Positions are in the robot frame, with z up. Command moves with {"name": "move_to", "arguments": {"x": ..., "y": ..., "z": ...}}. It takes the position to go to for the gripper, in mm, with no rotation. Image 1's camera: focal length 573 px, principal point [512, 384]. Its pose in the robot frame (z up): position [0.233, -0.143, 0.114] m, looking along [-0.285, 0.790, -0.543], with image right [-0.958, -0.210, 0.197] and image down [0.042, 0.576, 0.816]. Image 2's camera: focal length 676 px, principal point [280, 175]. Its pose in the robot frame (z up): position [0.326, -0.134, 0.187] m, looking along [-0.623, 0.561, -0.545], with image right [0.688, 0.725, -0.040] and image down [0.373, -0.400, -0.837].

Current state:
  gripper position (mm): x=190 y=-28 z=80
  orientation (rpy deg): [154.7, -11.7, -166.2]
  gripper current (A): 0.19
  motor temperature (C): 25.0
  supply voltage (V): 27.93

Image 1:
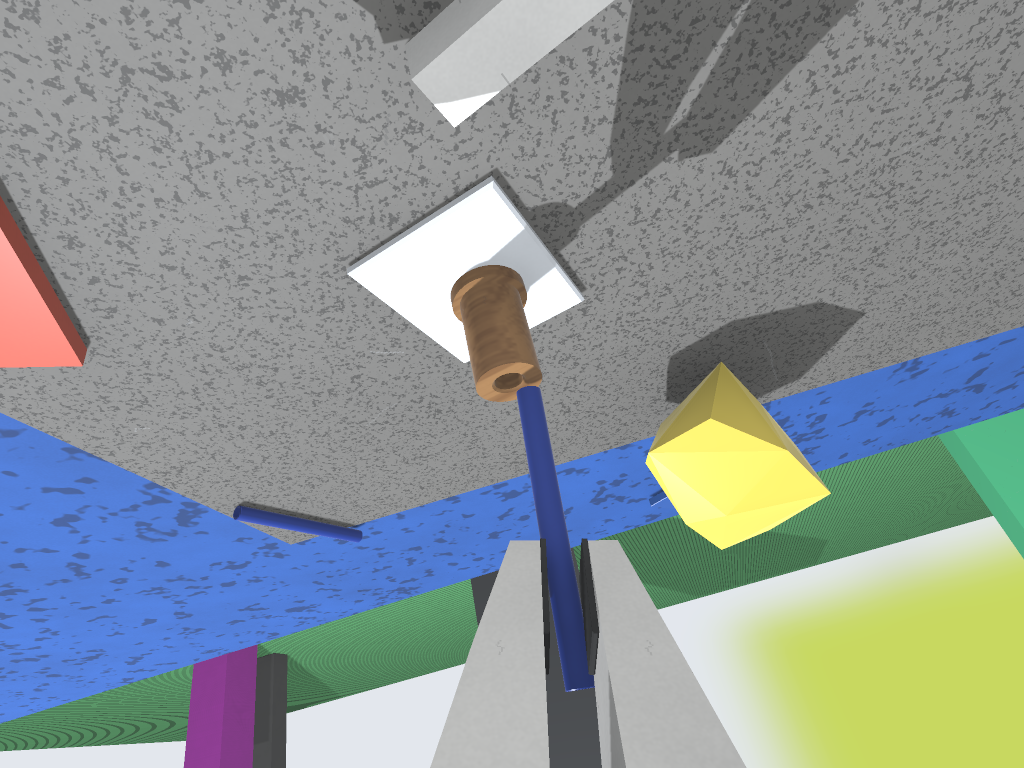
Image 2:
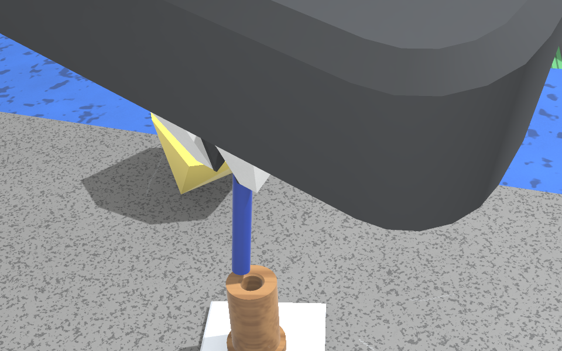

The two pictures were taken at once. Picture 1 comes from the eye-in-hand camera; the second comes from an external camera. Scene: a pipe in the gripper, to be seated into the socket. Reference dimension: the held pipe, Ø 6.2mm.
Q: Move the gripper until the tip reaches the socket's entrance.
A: {"name": "move_to", "arguments": {"x": 194, "y": -27, "z": 77}}
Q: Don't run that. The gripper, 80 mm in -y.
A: {"name": "move_to", "arguments": {"x": 190, "y": -108, "z": 80}}
